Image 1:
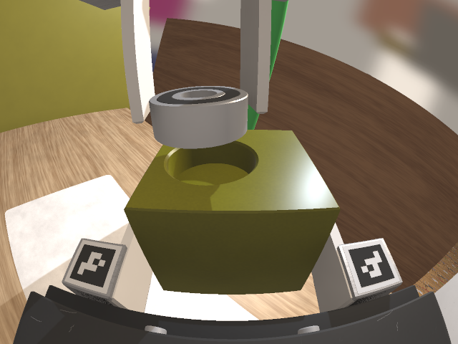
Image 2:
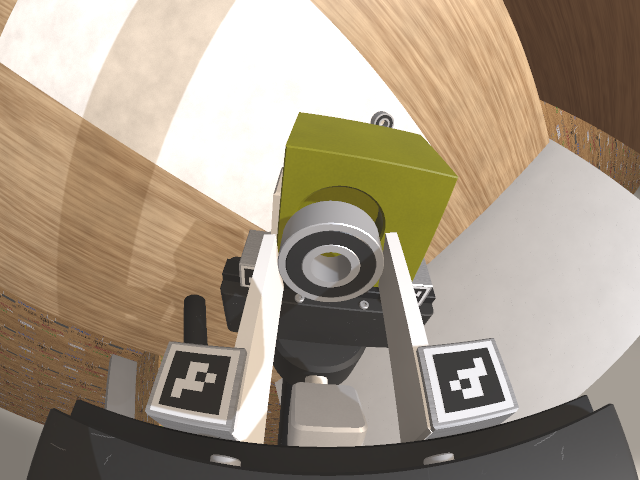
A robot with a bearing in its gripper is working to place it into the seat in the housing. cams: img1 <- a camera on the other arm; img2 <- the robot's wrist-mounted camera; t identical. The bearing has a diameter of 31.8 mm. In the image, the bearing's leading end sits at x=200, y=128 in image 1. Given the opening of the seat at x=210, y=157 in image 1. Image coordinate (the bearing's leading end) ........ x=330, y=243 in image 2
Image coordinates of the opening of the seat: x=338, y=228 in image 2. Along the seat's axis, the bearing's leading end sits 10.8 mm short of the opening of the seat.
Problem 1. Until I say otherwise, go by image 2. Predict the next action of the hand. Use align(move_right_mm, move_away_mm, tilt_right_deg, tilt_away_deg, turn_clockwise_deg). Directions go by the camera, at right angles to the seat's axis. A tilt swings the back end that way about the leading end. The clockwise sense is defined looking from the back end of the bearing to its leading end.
align(2.9, 1.7, 0, 0, 0)
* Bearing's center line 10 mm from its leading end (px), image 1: x=198, y=99
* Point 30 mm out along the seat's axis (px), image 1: x=207, y=71
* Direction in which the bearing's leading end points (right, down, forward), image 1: [0.00, 0.85, 0.53]
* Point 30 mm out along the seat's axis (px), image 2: x=341, y=289
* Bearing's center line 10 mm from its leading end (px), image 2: x=330, y=263
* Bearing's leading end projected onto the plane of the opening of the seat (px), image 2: x=330, y=224
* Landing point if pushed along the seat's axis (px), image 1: x=202, y=155
